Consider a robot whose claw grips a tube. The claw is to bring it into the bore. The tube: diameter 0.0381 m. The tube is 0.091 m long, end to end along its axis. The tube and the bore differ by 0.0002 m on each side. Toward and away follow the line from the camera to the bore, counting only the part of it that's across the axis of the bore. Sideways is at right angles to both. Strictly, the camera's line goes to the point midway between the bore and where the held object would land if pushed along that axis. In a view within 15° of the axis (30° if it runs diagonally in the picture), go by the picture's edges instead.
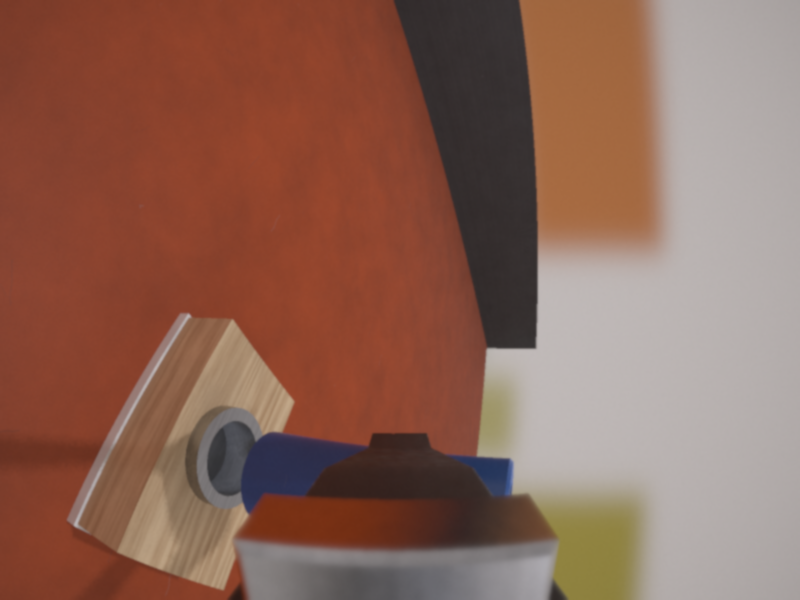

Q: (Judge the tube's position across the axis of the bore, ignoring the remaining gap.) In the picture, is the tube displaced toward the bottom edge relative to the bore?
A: Yes
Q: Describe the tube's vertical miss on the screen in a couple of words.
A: Too far down
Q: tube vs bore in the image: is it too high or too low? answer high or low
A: low
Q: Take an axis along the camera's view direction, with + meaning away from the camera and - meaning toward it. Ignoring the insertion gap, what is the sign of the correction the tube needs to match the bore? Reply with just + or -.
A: +
